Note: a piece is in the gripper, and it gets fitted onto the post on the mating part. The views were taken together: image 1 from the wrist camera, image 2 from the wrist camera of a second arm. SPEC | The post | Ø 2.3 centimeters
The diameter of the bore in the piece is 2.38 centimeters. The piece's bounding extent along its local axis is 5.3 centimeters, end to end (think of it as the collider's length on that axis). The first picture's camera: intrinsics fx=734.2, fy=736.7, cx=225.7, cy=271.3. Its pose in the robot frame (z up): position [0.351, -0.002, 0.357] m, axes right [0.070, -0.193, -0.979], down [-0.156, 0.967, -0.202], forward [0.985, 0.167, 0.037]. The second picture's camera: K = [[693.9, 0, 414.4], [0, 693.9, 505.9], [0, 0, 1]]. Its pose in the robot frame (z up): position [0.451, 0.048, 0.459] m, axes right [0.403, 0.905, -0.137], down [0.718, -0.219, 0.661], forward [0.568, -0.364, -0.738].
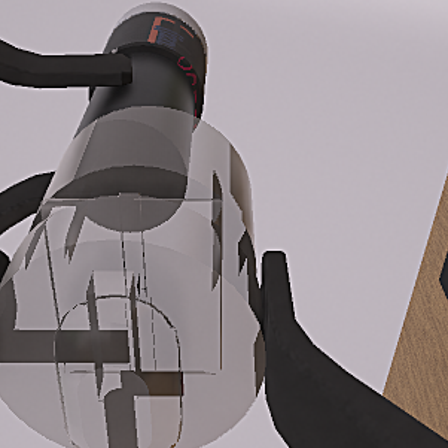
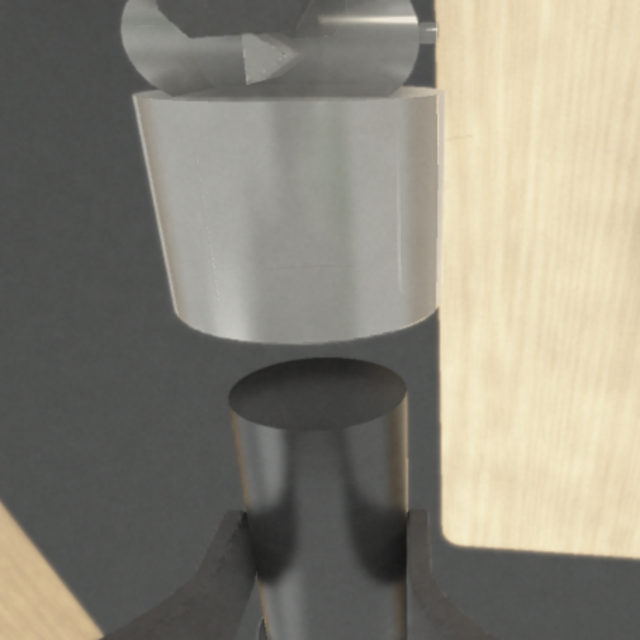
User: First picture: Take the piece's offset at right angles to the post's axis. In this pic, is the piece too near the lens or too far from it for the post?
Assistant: Too near
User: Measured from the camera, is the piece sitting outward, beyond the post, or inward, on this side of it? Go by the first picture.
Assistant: Inward
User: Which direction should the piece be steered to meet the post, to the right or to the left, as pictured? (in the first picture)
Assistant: It should be steered to the left.
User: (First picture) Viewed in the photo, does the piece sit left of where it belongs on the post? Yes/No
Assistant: No
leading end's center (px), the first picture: [154, 199]
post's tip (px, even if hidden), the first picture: [125, 178]
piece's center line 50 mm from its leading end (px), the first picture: [118, 397]
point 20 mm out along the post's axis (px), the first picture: [111, 232]
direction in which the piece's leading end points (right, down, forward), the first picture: [0.00, -0.54, 0.84]
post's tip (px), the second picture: [318, 390]
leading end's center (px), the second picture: [311, 298]
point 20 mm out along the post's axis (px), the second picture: [304, 227]
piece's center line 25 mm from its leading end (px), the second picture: [291, 70]
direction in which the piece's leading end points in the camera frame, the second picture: [0.00, 0.83, 0.55]
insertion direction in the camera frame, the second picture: [0.00, 0.83, 0.55]
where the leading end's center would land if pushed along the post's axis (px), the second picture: [317, 371]
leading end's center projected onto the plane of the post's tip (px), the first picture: [158, 174]
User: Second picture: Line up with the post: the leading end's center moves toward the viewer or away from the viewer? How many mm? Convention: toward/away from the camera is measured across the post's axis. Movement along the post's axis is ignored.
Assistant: toward, 6.2 mm
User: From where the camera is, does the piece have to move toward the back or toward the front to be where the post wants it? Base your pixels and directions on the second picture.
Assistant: front
